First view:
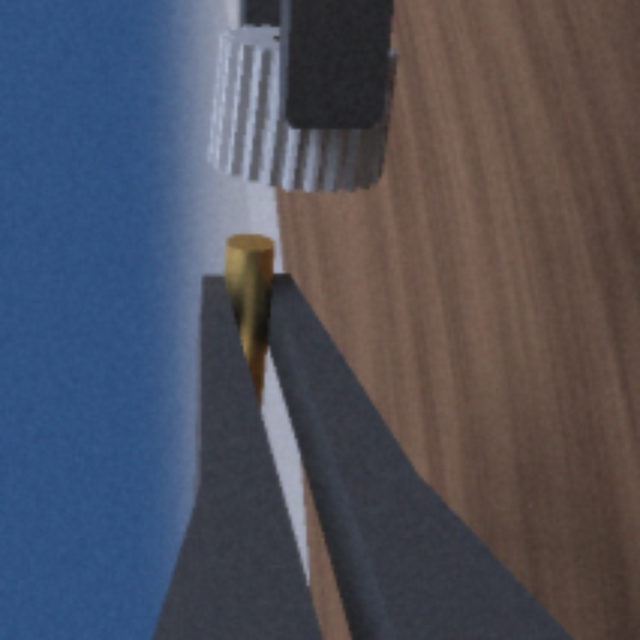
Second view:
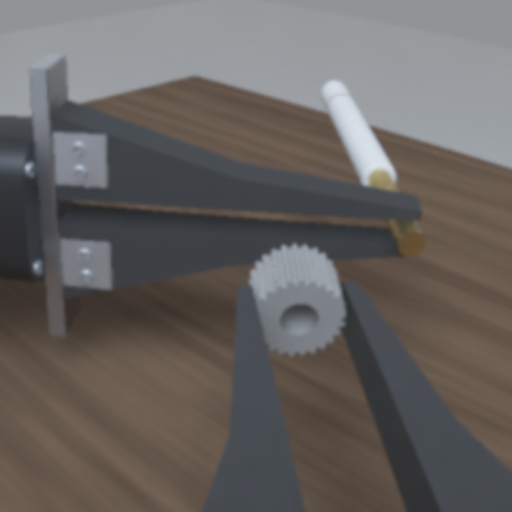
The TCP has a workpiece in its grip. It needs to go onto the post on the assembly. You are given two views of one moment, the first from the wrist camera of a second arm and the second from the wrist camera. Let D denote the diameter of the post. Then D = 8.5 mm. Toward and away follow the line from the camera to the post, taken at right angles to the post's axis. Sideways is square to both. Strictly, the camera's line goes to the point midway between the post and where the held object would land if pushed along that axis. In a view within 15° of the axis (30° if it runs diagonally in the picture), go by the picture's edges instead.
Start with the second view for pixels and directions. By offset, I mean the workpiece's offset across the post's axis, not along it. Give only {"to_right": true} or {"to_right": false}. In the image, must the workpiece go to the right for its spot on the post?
{"to_right": true}
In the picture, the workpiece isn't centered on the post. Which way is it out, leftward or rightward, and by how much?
Leftward, 34.9 mm
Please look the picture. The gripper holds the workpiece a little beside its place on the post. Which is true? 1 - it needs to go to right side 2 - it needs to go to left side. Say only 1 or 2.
1
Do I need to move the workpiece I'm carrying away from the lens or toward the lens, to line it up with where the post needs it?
I need to move it away from the lens.
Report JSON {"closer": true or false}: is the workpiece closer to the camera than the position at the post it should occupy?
{"closer": true}
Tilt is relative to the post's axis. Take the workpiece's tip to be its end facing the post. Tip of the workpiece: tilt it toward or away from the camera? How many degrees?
Away, 3°
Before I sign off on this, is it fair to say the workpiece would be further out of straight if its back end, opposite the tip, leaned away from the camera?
Yes
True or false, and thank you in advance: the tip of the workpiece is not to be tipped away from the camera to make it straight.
False
